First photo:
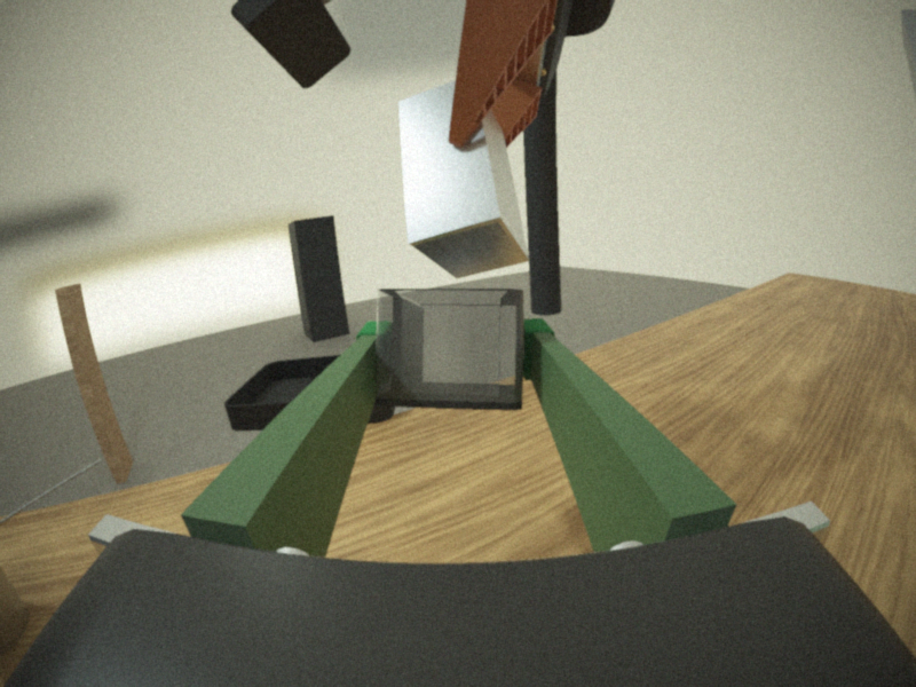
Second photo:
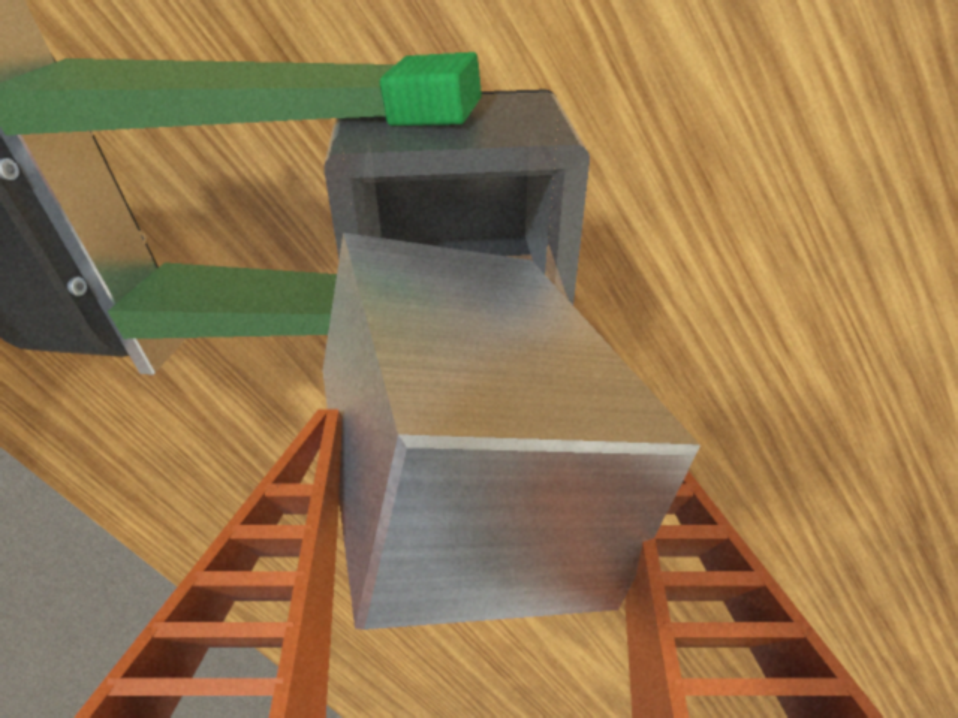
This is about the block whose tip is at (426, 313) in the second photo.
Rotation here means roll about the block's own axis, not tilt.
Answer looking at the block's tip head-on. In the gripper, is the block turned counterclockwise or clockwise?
counterclockwise
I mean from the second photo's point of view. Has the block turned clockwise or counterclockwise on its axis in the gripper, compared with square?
clockwise
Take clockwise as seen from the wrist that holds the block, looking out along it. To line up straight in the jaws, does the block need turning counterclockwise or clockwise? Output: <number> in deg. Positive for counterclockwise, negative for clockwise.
14
